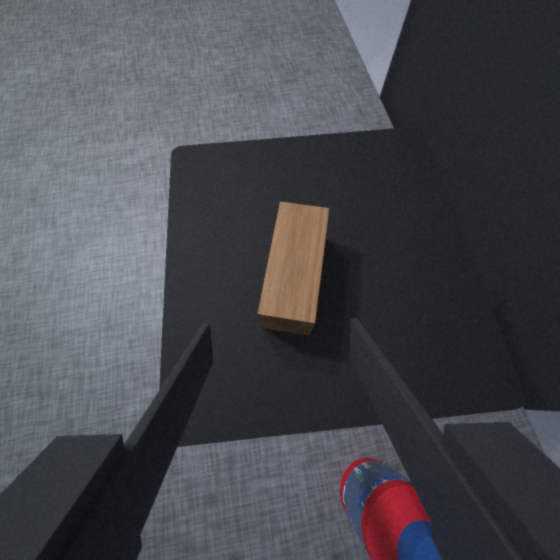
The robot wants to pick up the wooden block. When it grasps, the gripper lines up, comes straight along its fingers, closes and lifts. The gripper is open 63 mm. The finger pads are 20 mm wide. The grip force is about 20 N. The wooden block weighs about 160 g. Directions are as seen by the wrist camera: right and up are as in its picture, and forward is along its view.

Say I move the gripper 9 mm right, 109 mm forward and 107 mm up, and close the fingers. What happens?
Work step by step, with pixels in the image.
Open fingertips: (252, 186) and (328, 183)
Their height above the table: 85 mm
Way in: clear.
Between the pads: nothing. They close 46 mm to the side of it.
Answer: The fingers miss it, and close on air.
